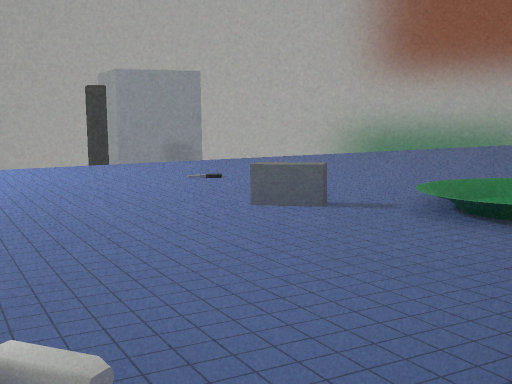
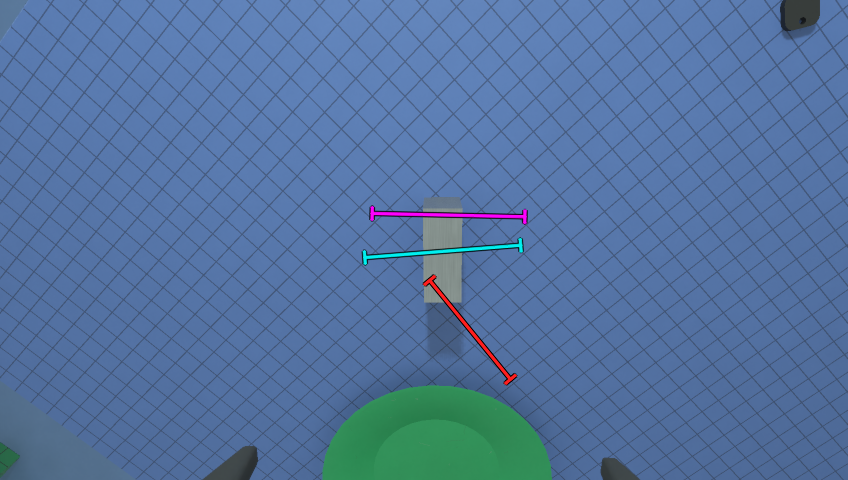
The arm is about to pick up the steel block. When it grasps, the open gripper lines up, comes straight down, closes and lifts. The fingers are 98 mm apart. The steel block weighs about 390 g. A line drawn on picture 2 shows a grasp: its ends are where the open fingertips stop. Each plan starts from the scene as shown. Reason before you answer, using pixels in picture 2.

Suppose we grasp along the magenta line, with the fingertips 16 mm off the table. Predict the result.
Open fingertips: (372, 213) and (524, 216)
Way in: clear.
The fingers overlap it by 18 mm from their tips.
Width at the pads: 23 mm
Once gripped, the pads press on it head-on.
Weight: about 390 g
Center of mass: (442, 248), 22 mm horizontally from the middle of where it's gripped
The pads can hold that.
Answer: It's held firmly, and lifts cleanly.

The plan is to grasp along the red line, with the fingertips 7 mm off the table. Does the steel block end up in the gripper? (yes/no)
Open fingertips: (429, 280) and (510, 379)
Way in: a finger hits the steel block at (430, 291).
Answer: no
